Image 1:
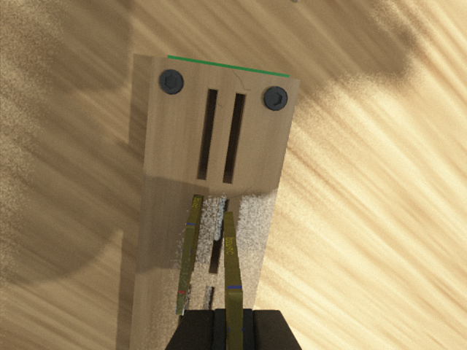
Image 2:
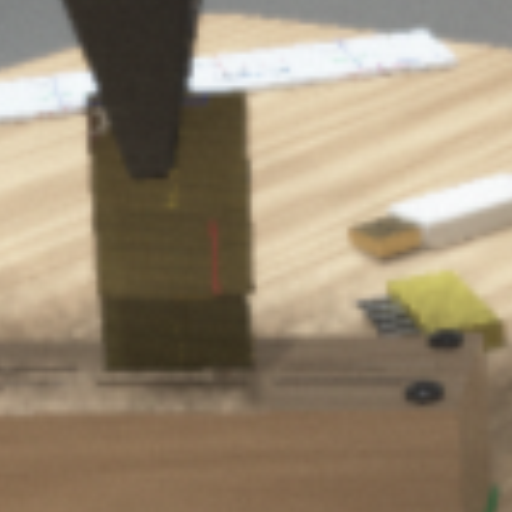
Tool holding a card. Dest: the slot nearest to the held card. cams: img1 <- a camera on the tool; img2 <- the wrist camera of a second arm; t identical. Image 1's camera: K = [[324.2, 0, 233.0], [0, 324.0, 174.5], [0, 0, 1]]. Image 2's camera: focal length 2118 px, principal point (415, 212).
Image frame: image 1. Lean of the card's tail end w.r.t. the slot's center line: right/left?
Right

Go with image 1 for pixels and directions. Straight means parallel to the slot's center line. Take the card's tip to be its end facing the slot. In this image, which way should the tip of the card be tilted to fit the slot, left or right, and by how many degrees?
Right, 2 degrees

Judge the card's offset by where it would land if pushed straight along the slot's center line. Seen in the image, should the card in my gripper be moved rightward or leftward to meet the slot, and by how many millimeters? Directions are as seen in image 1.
Leftward, 3 mm

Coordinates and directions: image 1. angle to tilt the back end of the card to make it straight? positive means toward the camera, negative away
-2°

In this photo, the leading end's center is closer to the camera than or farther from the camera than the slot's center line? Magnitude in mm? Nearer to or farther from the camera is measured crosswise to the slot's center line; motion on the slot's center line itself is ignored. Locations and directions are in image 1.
Closer, 3 mm

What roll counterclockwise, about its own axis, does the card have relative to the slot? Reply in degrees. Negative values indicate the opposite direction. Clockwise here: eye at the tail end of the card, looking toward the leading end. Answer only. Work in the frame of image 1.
9

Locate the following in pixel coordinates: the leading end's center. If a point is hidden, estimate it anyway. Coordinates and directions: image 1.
(228, 257)

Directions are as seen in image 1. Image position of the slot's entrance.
(218, 238)

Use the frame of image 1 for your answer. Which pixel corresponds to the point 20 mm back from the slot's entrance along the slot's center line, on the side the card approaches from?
(214, 279)

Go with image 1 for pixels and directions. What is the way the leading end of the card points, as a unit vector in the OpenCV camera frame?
[-0.05, -0.25, 0.97]

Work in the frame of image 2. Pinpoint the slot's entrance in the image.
(168, 382)

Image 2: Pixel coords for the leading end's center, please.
(176, 294)

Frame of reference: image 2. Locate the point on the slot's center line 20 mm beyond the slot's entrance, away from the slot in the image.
(157, 259)

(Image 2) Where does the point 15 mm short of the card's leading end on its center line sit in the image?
(171, 200)

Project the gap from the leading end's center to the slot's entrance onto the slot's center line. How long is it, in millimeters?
15 mm

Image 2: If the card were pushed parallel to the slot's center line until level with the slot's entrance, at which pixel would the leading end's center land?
(184, 387)

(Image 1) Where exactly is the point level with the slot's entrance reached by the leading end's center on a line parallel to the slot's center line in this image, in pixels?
(228, 229)
